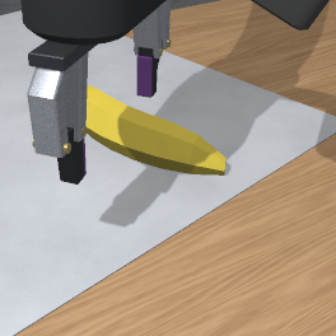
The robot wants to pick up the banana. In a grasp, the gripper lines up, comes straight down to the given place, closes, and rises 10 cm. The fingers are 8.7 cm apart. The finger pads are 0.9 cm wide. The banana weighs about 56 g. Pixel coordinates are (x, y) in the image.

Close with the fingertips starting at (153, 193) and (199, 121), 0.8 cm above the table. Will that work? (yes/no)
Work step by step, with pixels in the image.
Way in: clear.
The fingers overlap it by 1.6 cm from their tips.
Width at the pads: 2.7 cm
Once gripped, the pads press on it about 10° from head-on.
Weight: about 56 g
Center of mass: (124, 126), 4.2 cm horizontally from the middle of where it's gripped
The pads can hold that.
Answer: yes
